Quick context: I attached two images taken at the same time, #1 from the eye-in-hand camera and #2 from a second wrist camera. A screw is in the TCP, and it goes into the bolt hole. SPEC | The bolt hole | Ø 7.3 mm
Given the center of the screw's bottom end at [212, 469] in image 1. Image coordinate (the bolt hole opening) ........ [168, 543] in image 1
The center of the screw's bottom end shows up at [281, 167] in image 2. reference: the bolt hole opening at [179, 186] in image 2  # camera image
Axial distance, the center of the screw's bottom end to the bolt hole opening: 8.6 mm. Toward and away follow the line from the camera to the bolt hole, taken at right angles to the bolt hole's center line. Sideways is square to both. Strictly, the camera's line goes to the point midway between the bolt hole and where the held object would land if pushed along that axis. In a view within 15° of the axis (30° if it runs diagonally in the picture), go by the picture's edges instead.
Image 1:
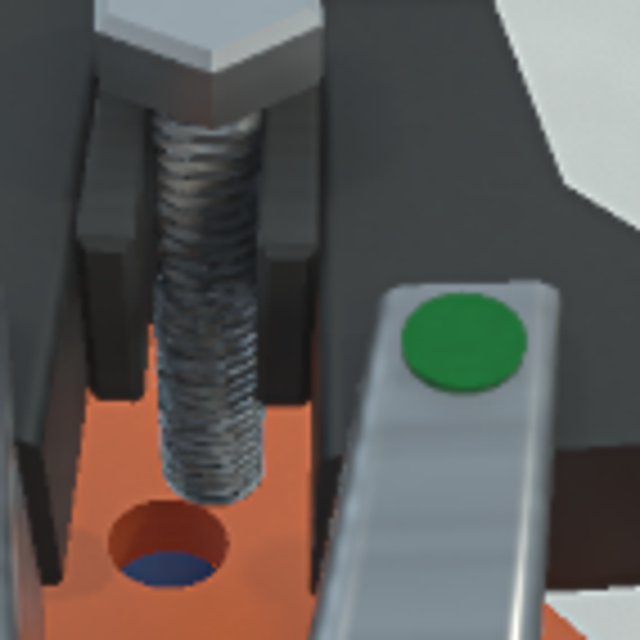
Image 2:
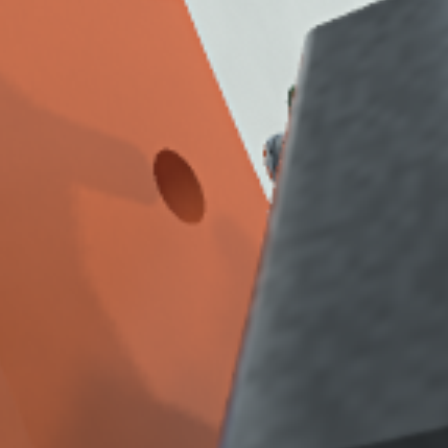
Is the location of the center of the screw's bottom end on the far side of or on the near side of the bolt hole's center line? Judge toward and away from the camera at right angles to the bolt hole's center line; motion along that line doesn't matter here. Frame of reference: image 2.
Far side
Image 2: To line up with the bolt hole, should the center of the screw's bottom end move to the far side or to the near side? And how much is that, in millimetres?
2.0 mm to the near side
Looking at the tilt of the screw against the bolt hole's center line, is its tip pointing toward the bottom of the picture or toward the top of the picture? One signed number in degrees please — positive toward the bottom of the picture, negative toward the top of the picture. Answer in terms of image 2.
-4
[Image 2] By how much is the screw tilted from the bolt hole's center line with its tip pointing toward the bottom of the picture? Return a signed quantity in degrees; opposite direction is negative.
-4
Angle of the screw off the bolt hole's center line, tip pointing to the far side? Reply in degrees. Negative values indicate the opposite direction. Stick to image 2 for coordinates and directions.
4
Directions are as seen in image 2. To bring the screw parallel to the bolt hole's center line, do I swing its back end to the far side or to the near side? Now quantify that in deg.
4° to the far side
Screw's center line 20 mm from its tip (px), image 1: [209, 276]
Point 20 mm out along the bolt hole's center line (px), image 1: [162, 349]
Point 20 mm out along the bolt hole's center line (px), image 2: [383, 99]
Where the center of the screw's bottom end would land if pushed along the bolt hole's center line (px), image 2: [198, 200]
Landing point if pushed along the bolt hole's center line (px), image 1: [212, 545]
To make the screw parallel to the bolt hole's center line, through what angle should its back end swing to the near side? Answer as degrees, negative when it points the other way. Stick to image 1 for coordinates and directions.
-6
